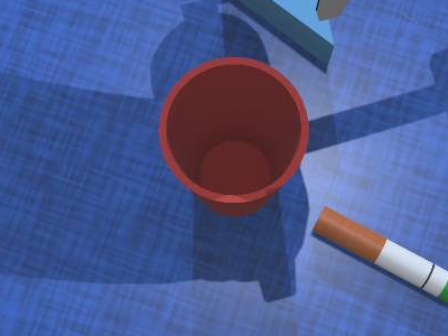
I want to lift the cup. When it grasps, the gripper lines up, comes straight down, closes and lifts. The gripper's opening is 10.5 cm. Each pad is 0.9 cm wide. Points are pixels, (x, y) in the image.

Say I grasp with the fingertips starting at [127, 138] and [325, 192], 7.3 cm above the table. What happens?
It's held firmly, and lifts cleanly.
